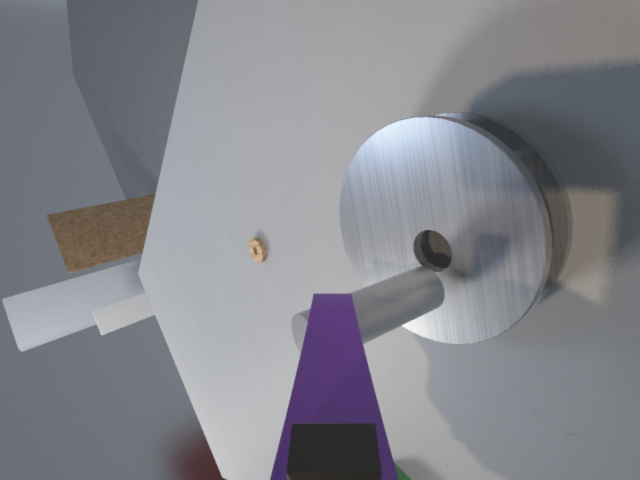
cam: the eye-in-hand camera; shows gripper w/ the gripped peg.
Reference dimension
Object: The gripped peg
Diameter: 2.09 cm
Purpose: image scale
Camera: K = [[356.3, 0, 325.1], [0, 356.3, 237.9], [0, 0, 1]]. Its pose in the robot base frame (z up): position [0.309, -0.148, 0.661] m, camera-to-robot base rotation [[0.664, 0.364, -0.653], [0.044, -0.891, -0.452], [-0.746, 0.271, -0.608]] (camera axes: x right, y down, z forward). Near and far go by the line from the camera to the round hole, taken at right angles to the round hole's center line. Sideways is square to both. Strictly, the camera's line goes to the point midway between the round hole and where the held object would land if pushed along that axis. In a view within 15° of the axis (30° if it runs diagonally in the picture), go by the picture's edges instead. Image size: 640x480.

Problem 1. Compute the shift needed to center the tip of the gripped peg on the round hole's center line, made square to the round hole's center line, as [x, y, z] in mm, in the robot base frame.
[-6.4, 13.2, 0.0]

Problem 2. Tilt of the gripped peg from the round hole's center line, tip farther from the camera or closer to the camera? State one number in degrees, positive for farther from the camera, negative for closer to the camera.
-6

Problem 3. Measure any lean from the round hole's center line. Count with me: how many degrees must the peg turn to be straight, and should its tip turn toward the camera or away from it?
6 degrees, away from the camera.

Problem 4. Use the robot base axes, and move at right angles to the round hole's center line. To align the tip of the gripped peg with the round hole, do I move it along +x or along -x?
-x

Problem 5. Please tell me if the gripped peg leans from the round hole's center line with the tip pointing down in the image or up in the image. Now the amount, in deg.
Down, 6 degrees

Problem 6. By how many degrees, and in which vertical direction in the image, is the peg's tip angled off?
6° down

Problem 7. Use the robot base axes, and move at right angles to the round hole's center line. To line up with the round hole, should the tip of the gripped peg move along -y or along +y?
+y

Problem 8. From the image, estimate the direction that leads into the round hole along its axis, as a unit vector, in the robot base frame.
[0.00, 0.00, -1.00]

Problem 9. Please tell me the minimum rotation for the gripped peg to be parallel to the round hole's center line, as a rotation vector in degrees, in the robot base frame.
[-1, 8, 0]

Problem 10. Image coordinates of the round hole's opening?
(431,251)

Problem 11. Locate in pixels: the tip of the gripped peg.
(426,287)

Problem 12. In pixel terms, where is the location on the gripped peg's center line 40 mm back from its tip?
(359,316)

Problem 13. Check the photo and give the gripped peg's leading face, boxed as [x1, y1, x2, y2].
[410, 266, 444, 308]

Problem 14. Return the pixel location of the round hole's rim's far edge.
(417,260)

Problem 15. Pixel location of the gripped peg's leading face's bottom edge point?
(437,308)

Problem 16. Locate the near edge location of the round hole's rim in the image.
(447,241)

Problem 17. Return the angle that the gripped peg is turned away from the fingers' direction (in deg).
56 degrees

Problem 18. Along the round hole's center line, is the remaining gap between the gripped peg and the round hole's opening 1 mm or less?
No

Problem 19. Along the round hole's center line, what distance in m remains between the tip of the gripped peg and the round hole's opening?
0.0101 m

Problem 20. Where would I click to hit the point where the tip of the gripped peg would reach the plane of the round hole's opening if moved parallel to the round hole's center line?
(438,280)
